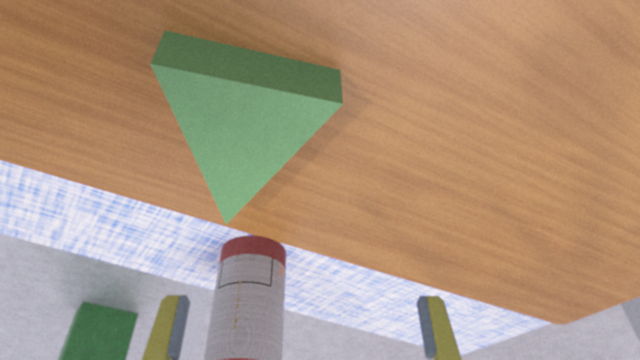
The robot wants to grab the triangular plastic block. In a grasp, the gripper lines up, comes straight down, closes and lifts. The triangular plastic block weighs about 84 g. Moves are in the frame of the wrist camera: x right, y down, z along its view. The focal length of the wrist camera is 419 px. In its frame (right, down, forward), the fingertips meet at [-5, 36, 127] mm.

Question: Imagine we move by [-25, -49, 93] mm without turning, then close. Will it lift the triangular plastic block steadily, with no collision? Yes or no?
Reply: Yes

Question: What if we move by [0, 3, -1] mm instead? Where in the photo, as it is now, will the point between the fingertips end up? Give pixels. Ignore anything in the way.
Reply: [304, 307]

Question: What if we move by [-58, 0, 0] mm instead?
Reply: [112, 298]

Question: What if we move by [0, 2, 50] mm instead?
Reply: [308, 269]

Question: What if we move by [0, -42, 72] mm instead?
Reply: [310, 166]
